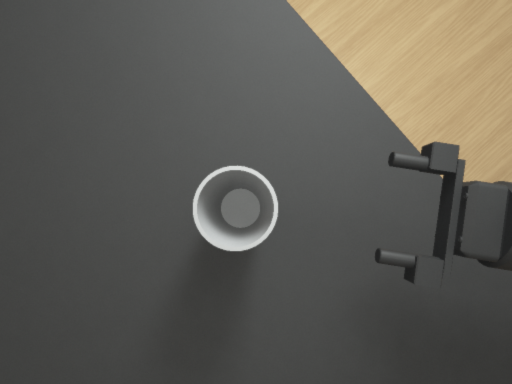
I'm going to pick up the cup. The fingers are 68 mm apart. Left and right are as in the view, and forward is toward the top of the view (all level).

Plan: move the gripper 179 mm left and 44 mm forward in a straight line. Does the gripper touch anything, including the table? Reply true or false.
true
